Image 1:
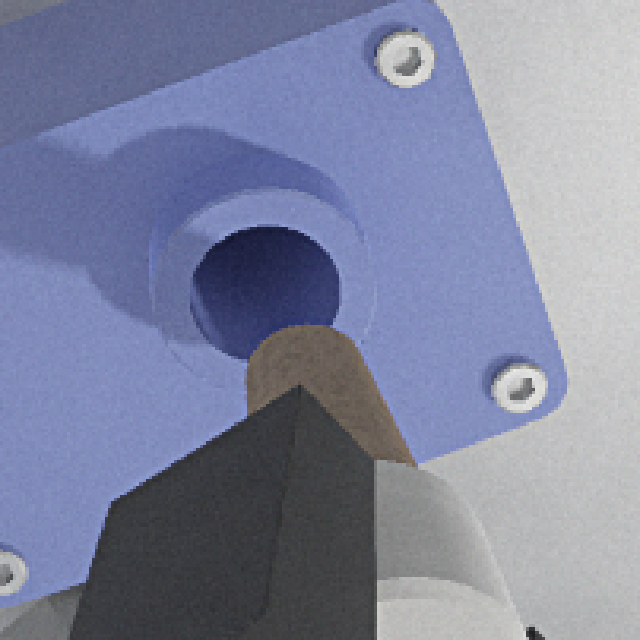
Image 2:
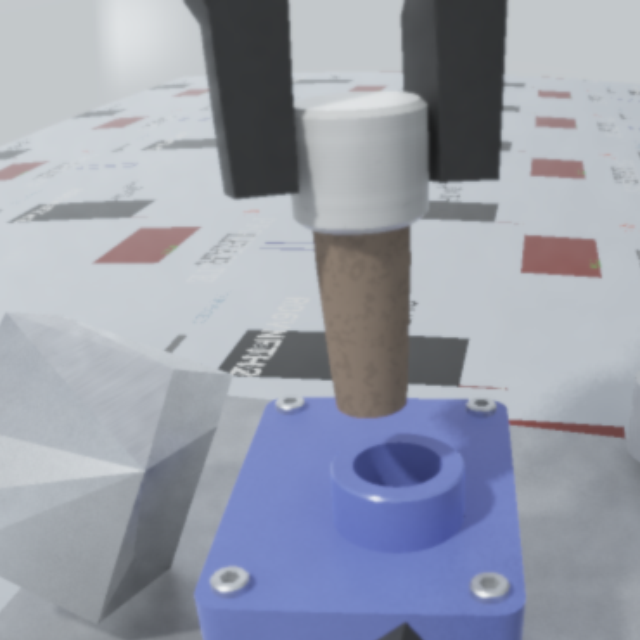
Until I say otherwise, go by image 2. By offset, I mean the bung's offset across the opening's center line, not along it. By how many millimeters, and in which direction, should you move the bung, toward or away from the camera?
1 mm away from the camera
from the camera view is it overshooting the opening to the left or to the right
to the left
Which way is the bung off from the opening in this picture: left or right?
left
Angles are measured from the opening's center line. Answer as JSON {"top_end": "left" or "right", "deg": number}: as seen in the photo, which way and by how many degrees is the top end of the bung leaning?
{"top_end": "left", "deg": 1.9}
